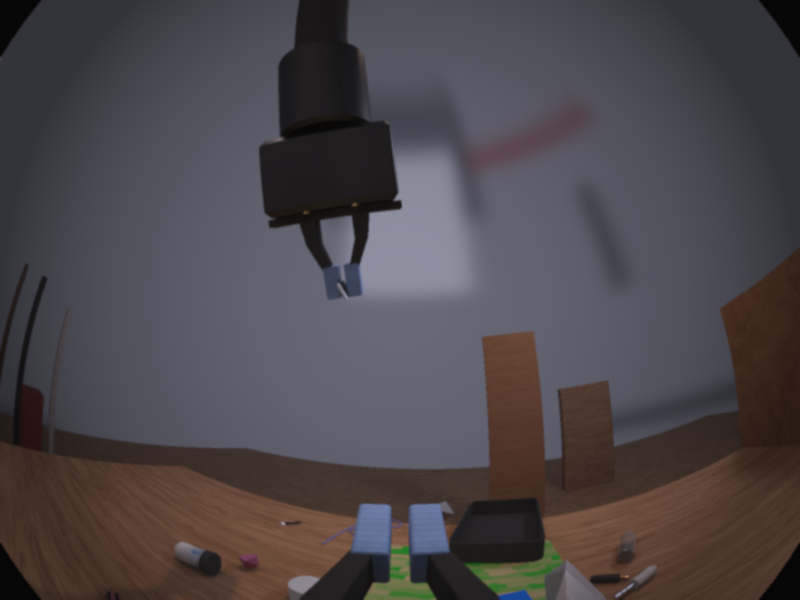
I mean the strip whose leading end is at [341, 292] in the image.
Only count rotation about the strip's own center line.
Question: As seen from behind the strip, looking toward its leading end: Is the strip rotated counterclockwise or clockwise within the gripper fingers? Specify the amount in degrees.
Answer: clockwise, 23°
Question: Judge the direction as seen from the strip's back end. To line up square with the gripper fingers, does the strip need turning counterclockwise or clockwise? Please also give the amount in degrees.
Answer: counterclockwise, 23°
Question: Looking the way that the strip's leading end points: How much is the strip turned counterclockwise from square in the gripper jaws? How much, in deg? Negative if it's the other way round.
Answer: -23
